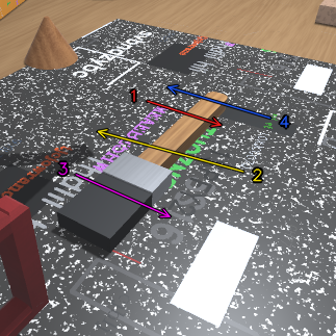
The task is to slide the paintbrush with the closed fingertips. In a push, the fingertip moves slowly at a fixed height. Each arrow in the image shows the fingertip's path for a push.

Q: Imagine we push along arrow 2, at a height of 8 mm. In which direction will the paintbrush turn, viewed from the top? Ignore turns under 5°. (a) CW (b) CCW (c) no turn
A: b
